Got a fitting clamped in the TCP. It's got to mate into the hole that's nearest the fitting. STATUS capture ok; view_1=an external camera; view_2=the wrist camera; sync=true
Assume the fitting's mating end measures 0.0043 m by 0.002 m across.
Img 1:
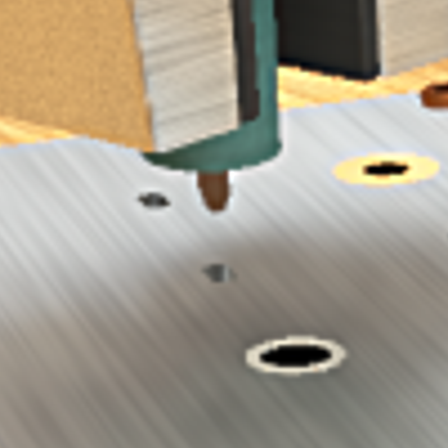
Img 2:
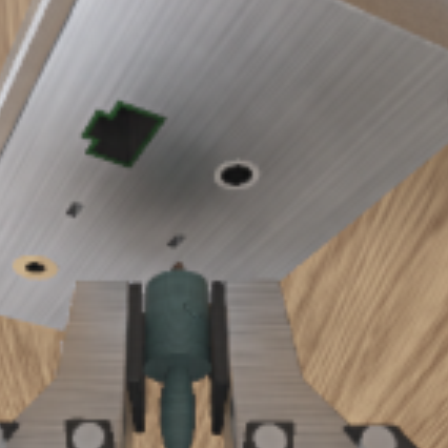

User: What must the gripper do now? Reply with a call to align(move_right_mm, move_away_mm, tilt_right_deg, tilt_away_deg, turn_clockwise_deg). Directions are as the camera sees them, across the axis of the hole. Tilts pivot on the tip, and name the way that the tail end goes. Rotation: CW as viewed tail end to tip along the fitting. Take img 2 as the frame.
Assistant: align(0.0, 0.0, 0, 0, 0)
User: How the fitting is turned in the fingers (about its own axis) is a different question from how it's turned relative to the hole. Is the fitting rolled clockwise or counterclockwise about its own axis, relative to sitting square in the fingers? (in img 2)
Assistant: Clockwise
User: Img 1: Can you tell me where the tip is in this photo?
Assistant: x=214, y=207
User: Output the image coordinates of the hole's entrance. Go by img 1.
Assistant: x=220, y=273
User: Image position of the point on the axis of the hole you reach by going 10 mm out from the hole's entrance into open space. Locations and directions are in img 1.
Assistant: x=212, y=161
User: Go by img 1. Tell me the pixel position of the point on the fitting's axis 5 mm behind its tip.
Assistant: x=211, y=151
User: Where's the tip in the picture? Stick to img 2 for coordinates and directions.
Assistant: x=176, y=265
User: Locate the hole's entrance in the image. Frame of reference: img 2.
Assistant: x=176, y=241
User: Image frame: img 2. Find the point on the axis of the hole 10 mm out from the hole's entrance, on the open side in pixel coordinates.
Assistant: x=176, y=283
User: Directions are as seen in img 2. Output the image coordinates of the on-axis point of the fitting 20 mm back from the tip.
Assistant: x=177, y=359
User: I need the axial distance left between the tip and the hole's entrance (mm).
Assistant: 5.9
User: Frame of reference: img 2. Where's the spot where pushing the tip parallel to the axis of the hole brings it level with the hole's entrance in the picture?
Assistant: x=176, y=241
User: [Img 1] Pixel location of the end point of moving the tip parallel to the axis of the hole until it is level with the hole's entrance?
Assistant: x=219, y=273
